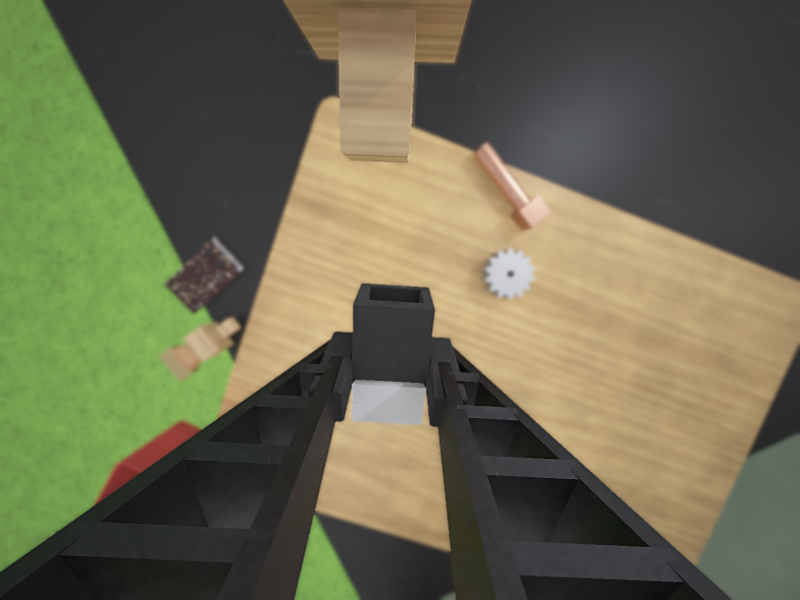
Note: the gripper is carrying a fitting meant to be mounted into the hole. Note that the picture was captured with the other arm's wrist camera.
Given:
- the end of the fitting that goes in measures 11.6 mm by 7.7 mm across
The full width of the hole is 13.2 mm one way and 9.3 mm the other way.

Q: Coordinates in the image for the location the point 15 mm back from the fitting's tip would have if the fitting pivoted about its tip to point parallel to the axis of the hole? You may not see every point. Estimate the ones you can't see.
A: (380, 54)

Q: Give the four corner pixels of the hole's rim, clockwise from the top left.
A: (369, 286), (420, 289), (423, 302), (365, 299)

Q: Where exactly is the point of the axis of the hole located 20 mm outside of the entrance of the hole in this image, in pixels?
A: (400, 208)

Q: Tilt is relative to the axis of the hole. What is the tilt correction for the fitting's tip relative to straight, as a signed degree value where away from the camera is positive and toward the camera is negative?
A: +5°

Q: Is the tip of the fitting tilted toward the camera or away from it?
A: toward

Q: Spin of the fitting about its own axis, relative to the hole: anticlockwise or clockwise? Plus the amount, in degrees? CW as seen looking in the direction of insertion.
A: 3 degrees clockwise

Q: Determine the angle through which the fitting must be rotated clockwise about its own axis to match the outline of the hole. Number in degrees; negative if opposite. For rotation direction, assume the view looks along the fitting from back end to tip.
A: -3

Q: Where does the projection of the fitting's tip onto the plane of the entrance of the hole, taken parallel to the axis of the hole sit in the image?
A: (372, 306)

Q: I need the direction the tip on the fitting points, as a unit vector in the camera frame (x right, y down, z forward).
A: [-0.04, 0.95, 0.30]

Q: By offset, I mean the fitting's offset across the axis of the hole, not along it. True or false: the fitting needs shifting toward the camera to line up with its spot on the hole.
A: False

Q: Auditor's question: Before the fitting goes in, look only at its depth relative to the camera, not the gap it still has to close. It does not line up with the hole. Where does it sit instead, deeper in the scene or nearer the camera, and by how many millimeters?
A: Nearer the camera, 8.2 mm

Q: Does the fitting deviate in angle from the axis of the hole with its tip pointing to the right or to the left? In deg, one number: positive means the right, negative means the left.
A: 1

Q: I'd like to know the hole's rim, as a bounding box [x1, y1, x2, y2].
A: [365, 286, 423, 302]
